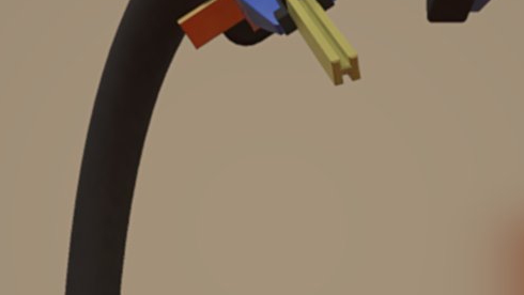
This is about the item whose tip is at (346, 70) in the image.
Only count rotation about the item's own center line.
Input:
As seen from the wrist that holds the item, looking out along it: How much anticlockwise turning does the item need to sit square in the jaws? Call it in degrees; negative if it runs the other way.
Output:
-19
